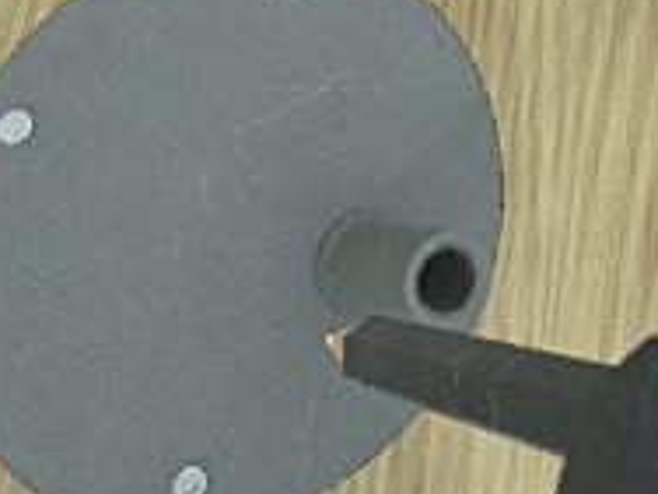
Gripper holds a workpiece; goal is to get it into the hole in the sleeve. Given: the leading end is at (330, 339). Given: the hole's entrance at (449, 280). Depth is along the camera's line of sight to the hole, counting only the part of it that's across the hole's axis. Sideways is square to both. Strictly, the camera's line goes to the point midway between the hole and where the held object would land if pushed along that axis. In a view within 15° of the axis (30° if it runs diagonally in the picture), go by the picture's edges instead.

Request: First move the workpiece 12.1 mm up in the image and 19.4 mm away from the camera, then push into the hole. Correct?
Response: Yes. It's already straight, so go ahead.
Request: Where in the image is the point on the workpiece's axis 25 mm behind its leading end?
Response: (388, 356)
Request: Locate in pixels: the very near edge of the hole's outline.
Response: (422, 272)
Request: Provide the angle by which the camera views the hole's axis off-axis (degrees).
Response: 21
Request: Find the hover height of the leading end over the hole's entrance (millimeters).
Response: 11.9
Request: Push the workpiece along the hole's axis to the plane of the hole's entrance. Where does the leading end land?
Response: (309, 331)
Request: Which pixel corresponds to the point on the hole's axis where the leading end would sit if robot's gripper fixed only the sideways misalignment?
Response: (476, 286)
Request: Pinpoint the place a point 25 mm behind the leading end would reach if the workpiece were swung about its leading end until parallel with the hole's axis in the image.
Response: (382, 361)
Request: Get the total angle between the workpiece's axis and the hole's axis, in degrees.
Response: 2
